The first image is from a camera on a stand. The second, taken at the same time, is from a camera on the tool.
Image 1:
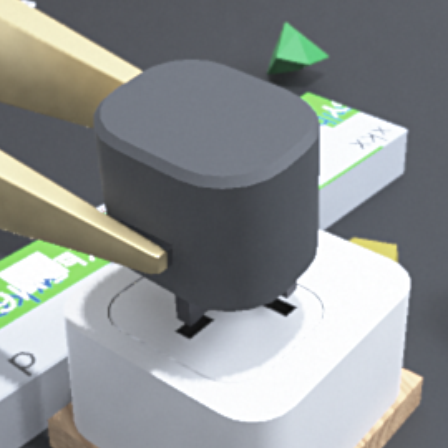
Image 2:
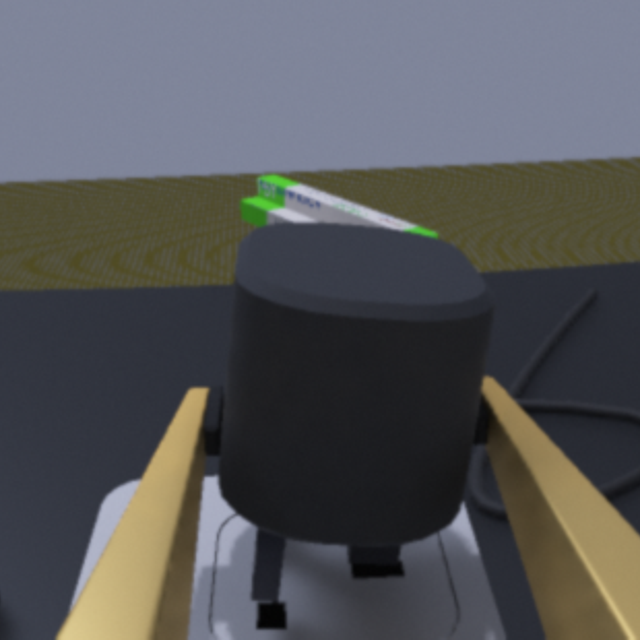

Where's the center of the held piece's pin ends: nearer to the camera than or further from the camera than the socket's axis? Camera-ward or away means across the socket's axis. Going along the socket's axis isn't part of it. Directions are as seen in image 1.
further
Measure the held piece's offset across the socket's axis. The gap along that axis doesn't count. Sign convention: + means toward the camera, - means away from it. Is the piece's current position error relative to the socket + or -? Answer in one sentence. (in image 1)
The error is -.
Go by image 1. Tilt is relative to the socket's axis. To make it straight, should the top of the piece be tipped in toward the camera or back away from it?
It should be tipped 7 degrees back away from the camera.
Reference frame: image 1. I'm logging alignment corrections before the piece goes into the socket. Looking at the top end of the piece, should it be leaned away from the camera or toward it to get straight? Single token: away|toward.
away
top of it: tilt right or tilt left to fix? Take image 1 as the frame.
right
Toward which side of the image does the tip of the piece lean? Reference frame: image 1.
Right
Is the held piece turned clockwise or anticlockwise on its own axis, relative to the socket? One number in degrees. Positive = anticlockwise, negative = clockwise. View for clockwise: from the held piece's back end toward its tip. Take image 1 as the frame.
0
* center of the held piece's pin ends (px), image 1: [217, 293]
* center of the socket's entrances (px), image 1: [216, 308]
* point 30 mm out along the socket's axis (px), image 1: [215, 196]
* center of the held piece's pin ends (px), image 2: [325, 557]
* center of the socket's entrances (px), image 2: [331, 572]
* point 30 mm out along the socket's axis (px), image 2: [329, 410]
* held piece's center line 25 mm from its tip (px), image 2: [343, 418]
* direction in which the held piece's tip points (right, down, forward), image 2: [-0.09, 0.99, 0.15]
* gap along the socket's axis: 3.4 mm
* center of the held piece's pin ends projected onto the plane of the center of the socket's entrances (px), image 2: [325, 574]
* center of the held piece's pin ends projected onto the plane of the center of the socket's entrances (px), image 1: [217, 305]
